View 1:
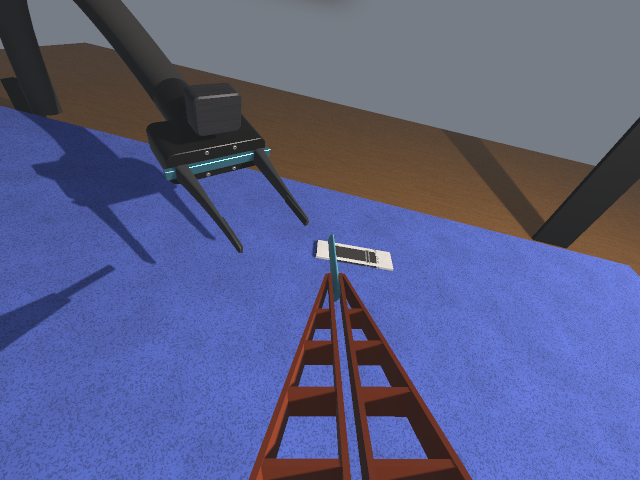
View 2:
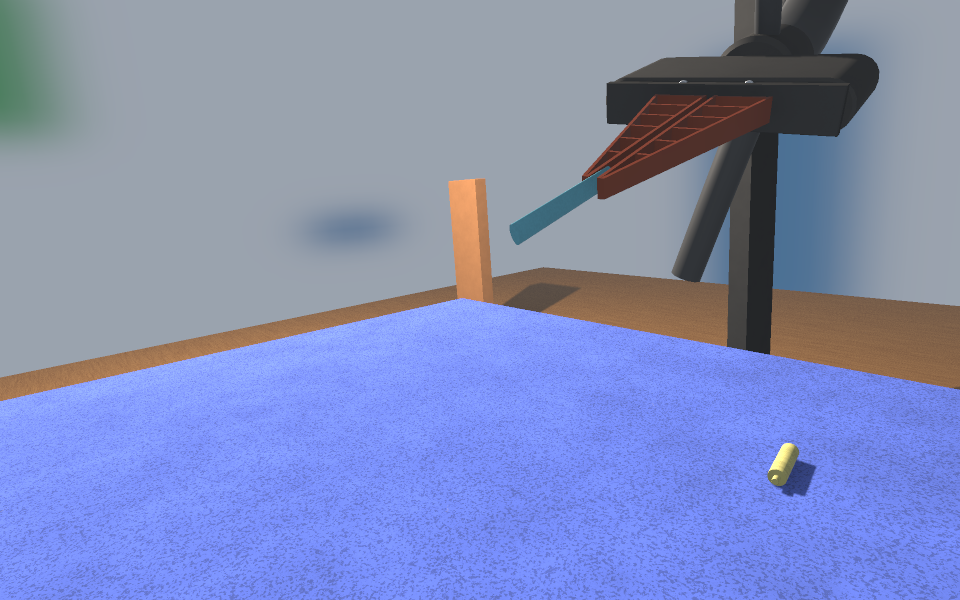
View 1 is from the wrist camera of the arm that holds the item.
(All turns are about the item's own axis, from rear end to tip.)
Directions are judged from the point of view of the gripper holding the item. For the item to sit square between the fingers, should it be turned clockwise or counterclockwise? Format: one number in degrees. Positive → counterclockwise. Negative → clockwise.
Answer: 19

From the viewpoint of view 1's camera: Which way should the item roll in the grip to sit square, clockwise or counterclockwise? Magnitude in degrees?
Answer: Counterclockwise, 19°

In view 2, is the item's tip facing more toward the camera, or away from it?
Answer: Toward
